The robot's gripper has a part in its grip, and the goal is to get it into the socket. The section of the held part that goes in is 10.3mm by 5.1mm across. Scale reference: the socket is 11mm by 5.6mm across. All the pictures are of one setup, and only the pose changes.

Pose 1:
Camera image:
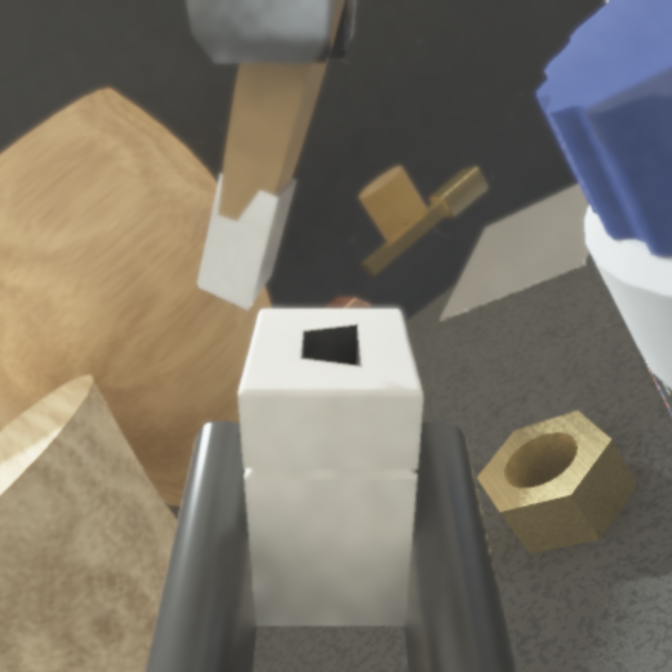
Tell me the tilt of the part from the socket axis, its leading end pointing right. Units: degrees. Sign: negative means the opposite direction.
-17
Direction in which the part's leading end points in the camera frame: [-0.30, 0.82, 0.50]
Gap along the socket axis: 5.7 mm

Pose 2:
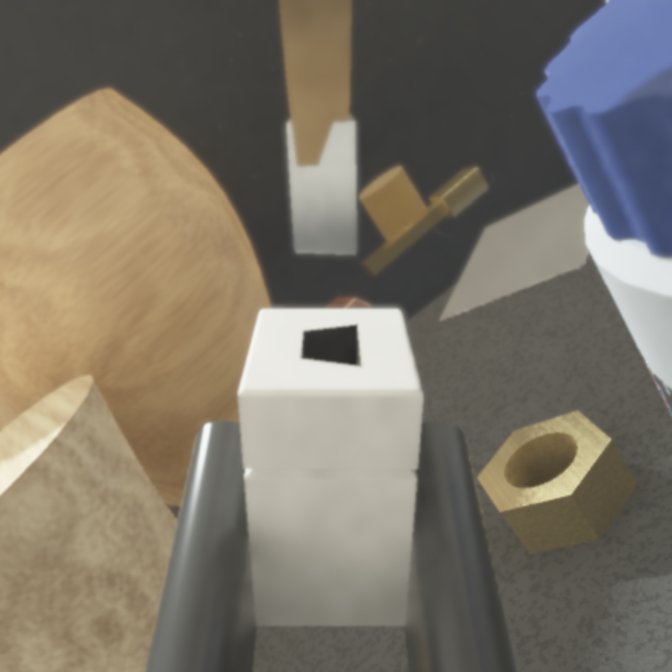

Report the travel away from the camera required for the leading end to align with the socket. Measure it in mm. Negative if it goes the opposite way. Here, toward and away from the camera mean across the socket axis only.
1.4

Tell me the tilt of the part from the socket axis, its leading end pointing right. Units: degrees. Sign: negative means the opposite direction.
2

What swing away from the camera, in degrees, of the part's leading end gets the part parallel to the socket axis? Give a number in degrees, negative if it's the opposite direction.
2
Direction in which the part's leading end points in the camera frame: [0.04, 0.87, 0.49]
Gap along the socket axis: 9.9 mm

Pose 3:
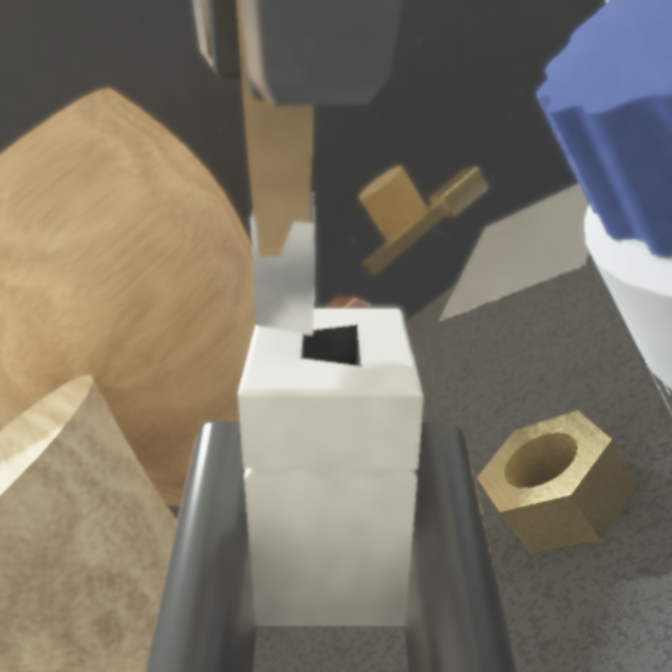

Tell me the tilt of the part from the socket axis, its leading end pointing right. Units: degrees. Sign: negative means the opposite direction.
-1

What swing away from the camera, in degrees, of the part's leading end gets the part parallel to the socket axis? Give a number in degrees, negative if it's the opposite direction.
-3
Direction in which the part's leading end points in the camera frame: [-0.02, 0.82, 0.57]
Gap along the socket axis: 3.1 mm

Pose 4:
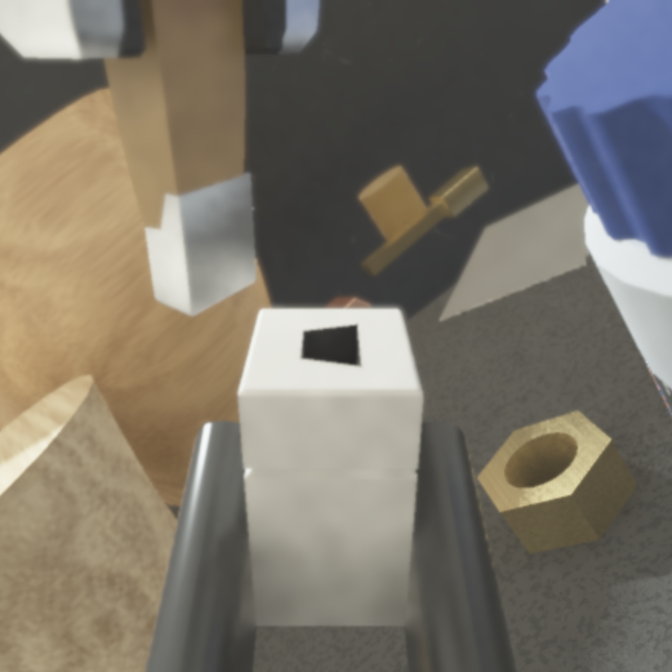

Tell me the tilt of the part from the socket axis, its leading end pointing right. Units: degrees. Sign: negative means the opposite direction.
0

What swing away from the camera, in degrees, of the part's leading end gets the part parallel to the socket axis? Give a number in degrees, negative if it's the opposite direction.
-2
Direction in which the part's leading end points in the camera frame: [0.00, 0.84, 0.55]
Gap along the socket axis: 5.2 mm
